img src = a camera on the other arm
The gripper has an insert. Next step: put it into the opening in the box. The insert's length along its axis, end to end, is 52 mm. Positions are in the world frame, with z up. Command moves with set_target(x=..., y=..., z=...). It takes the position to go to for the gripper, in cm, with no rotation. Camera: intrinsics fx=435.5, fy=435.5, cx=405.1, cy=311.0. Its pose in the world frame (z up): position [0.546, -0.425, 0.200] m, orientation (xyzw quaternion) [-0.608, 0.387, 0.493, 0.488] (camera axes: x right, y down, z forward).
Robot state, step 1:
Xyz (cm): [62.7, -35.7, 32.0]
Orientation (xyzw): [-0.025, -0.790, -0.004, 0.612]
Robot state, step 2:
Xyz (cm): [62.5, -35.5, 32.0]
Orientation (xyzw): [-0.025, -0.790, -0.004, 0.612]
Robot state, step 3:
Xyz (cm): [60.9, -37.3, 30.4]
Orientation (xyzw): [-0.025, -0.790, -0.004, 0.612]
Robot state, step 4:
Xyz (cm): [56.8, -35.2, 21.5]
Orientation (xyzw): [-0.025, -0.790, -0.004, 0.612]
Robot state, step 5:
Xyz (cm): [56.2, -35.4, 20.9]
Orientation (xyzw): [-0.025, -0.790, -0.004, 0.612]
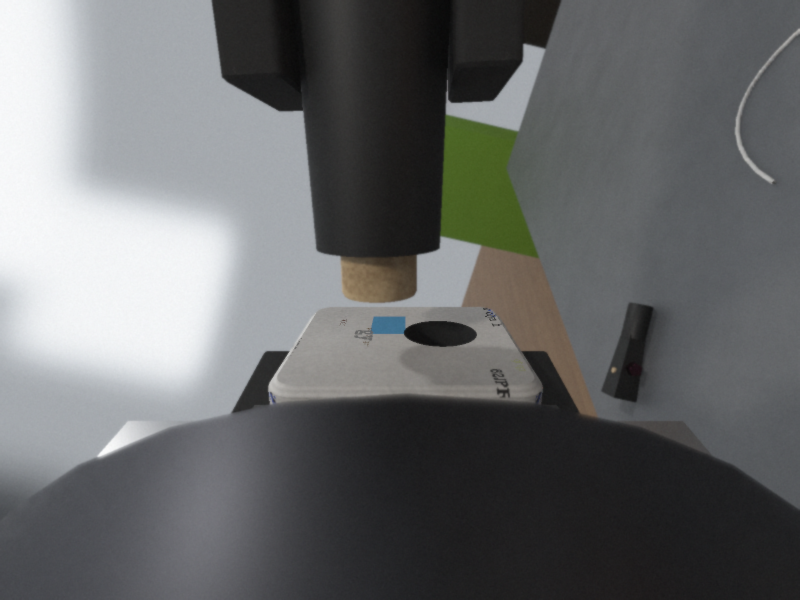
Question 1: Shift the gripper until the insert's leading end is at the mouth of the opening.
set_target(x=55.6, y=-34.8, z=19.7)
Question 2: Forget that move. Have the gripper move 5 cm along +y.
set_target(x=56.2, y=-30.4, z=20.9)
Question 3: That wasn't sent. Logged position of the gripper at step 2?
[62.5, -35.5, 32.0]
